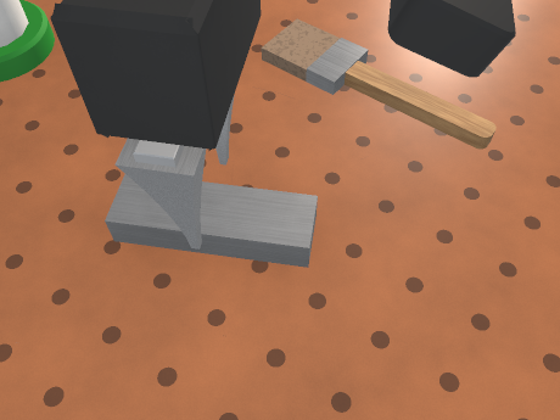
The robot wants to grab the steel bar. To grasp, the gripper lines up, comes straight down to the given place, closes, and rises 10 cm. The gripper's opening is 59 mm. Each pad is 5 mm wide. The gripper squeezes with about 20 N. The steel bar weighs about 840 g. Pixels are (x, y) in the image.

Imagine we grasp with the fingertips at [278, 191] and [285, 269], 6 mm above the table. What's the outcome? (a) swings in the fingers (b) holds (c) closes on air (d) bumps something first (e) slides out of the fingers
a
